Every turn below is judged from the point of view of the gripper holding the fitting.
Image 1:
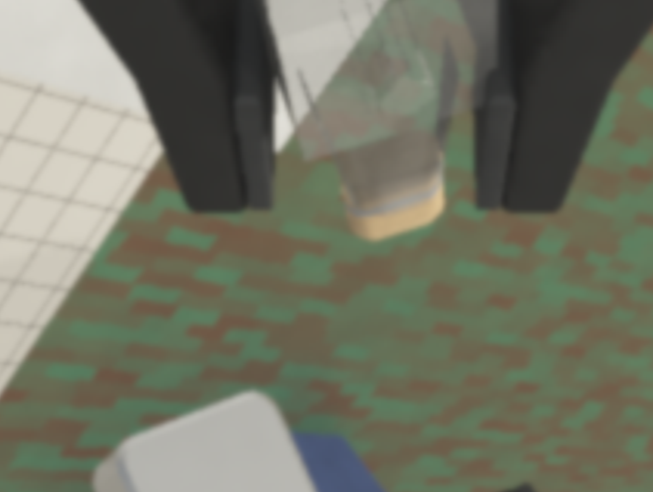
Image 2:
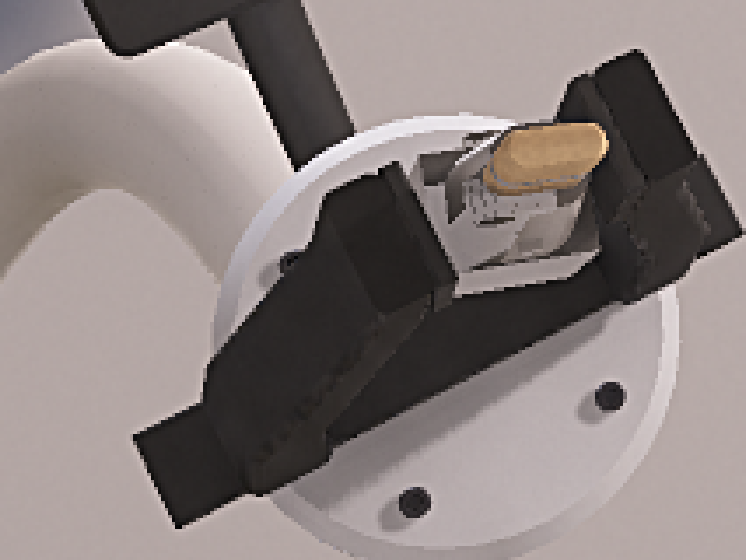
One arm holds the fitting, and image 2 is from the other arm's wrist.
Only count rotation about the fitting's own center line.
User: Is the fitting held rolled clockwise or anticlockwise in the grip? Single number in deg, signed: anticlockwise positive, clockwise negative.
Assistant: 17

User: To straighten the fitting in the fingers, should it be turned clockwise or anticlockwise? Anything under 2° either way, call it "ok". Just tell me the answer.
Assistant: Clockwise
